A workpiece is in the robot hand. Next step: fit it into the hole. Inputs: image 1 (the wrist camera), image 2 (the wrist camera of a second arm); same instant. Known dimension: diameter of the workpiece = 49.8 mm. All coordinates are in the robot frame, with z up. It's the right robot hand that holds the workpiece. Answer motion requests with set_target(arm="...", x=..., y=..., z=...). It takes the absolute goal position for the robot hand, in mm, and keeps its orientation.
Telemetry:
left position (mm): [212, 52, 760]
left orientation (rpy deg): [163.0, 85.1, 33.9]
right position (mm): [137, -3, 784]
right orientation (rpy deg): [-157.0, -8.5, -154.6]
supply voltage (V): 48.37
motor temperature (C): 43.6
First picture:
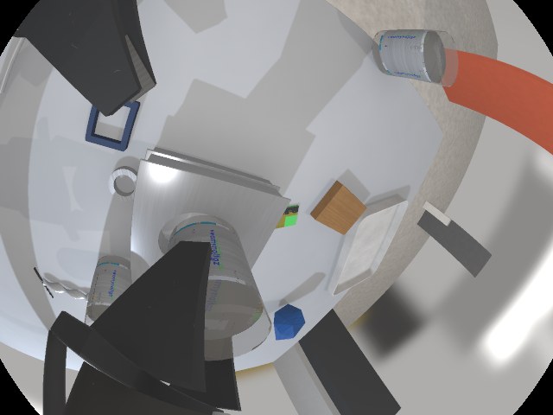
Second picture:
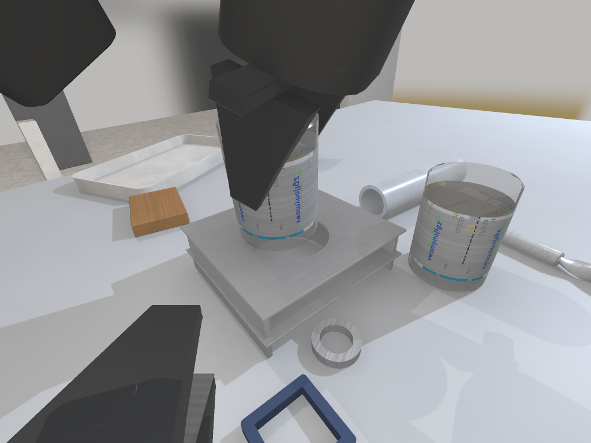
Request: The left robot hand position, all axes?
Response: [212, 52, 760]

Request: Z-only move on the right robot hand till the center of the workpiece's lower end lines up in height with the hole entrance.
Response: set_target(arm="right", x=137, y=-3, z=779)
